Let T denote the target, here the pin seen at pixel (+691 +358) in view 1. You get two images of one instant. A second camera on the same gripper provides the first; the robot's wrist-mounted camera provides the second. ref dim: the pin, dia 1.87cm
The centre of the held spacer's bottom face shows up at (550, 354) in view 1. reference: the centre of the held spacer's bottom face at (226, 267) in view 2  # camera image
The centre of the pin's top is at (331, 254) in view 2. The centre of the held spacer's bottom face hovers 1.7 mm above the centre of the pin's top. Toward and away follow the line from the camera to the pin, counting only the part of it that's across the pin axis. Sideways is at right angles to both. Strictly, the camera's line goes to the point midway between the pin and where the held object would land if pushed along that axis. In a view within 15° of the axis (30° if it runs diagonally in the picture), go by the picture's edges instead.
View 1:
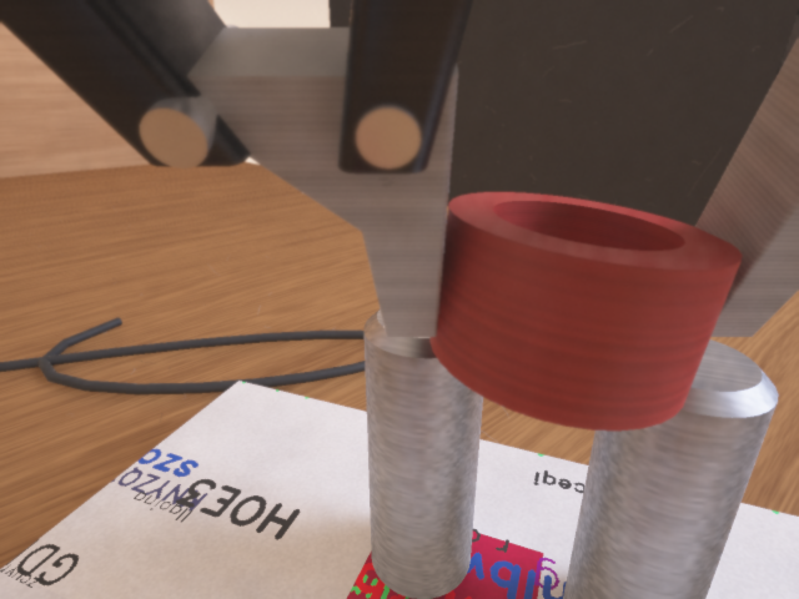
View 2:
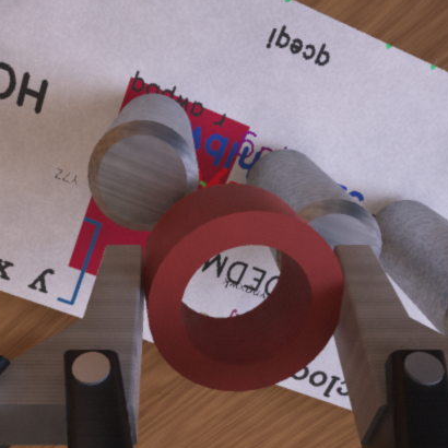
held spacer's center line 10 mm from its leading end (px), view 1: (570, 277)
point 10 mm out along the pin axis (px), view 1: (711, 284)
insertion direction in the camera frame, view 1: [0.00, 0.92, 0.40]
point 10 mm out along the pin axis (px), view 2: (347, 276)
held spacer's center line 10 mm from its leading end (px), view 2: (238, 290)
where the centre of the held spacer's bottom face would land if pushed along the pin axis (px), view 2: (225, 263)
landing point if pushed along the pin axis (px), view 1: (548, 366)
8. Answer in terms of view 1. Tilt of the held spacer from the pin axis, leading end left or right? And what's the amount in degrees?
5° left
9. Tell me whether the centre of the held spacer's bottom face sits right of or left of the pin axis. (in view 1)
left
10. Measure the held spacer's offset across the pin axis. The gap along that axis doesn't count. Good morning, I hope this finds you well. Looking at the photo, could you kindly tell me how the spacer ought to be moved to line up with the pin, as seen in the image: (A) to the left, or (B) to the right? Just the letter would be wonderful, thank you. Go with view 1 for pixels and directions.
B
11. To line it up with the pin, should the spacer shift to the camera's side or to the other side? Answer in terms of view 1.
the other side
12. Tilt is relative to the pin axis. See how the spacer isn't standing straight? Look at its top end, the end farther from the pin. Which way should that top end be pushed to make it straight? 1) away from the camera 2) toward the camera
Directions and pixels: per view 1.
2
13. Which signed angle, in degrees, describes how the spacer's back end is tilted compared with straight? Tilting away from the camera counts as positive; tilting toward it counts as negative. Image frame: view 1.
+3°
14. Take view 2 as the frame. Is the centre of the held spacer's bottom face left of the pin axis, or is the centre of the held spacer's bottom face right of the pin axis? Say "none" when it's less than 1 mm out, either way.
left
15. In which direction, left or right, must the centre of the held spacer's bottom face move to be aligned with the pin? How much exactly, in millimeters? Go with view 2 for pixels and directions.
17.2 mm right
